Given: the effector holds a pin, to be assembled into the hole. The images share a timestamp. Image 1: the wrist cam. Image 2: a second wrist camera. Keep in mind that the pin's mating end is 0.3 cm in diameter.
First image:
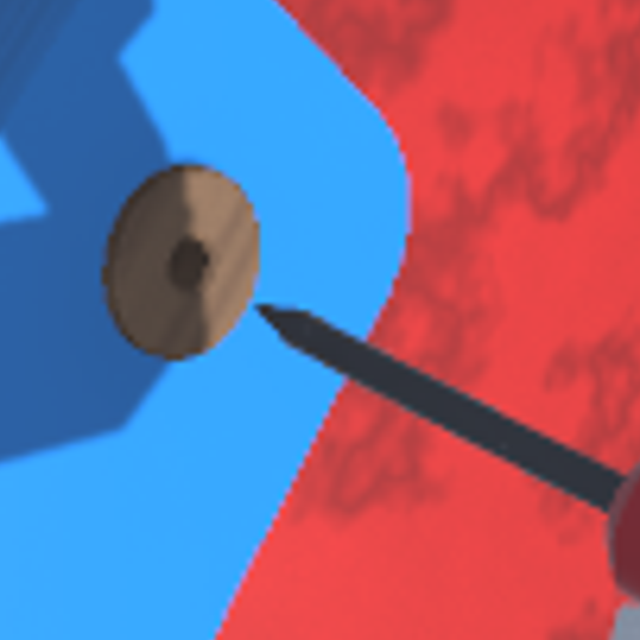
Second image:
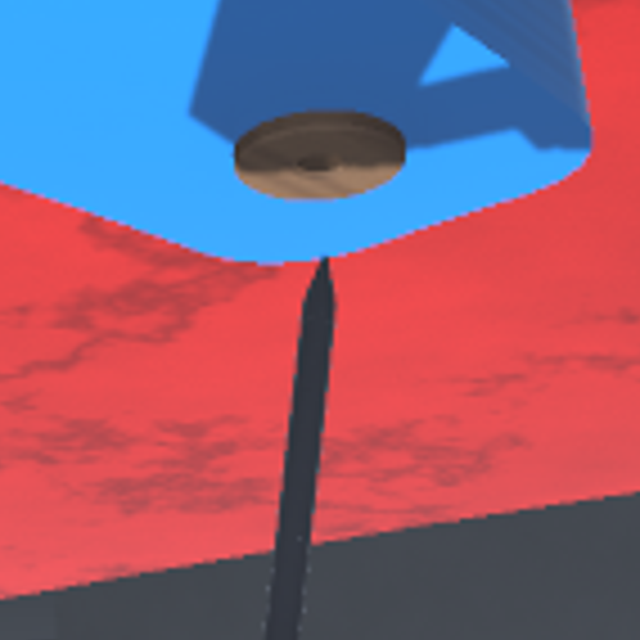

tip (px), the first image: [256, 306]
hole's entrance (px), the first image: [193, 265]
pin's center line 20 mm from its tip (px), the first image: [452, 410]
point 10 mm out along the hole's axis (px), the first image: [278, 291]
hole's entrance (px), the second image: [320, 167]
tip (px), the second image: [325, 256]
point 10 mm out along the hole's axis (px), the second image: [329, 267]
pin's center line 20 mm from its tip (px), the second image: [300, 475]
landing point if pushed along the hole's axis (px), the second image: [316, 157]
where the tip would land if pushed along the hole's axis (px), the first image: [173, 279]
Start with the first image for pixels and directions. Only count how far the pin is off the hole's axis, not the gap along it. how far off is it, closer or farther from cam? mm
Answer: closer, 1.6 mm
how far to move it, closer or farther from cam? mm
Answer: farther, 1.6 mm
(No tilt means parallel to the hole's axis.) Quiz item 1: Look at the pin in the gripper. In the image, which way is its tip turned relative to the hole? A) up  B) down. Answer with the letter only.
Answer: A
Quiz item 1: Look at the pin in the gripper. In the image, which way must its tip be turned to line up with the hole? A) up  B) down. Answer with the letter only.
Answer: B
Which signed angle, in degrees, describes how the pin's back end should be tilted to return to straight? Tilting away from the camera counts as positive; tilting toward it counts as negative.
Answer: -5°
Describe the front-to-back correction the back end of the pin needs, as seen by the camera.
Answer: Leaning toward the camera
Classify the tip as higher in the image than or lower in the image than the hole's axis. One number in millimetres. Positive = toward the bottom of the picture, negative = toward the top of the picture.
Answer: 1.5
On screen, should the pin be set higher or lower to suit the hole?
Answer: higher
